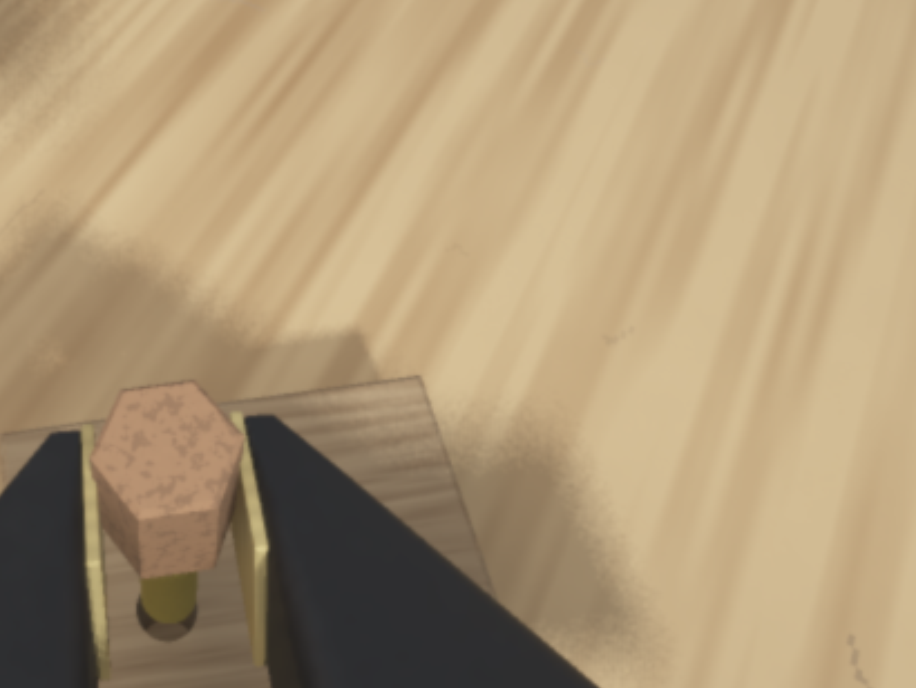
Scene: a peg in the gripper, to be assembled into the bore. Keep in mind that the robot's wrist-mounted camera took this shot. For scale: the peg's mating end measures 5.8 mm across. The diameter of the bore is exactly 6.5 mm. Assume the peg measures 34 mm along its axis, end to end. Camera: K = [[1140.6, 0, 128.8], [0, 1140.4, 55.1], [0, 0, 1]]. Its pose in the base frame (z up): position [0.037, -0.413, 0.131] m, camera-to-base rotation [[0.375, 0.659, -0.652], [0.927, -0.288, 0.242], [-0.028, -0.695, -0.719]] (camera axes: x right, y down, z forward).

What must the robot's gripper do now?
It's lined up and straight, so push it straight in.
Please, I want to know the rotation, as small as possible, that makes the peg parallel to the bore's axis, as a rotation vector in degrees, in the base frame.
[0, 0, 0]
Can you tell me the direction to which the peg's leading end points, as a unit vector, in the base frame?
[0.00, 0.00, -1.00]
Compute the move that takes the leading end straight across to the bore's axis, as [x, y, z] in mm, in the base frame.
[0.0, -0.3, 0.0]
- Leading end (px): (168, 593)
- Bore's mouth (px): (166, 608)
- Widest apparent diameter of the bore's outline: 65 px
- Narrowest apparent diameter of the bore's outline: 61 px
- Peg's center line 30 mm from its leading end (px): (167, 467)
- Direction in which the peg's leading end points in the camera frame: [0.03, 0.69, 0.72]
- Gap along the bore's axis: 0.004 m
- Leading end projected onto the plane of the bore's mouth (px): (168, 607)
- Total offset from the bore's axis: 0.000 m
